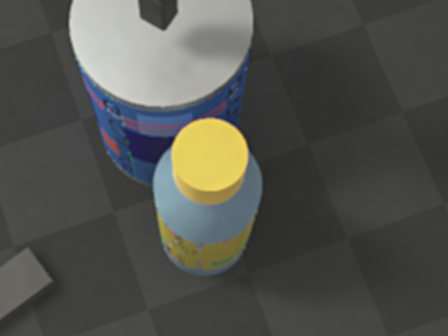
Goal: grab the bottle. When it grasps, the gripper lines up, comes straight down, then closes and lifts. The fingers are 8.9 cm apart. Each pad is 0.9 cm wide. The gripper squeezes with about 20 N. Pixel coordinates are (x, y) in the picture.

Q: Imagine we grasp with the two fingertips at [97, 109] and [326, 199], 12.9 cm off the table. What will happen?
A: The fingers miss it, and close on air.
